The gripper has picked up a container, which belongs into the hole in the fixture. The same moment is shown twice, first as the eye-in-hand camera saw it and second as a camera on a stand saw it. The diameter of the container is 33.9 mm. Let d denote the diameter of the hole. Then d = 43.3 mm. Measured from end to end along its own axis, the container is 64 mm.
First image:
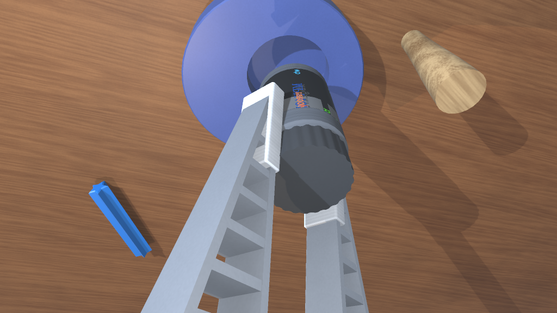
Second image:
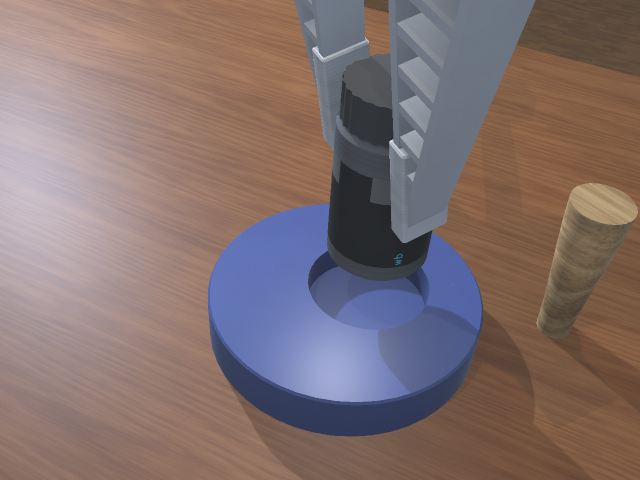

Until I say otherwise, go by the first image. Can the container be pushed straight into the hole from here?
Yes. It's lined up and straight, so slide it straight in.
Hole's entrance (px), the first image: (288,76)
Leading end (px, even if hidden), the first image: (293,94)
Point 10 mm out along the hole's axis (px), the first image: (289,85)
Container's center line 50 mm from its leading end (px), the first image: (304,157)
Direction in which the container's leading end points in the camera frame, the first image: [-0.05, -0.62, 0.78]
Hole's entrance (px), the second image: (368,283)
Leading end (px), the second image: (376,249)
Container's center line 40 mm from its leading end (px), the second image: (390,151)
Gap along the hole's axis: 17.4 mm
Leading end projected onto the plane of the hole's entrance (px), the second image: (371,285)
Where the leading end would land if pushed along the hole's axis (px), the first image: (290,78)

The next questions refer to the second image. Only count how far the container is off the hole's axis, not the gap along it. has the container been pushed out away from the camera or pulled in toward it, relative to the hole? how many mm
pulled in toward the camera, 1.2 mm

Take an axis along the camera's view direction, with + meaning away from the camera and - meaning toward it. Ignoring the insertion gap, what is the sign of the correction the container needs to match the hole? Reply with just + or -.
+

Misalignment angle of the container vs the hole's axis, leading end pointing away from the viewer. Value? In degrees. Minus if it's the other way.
0
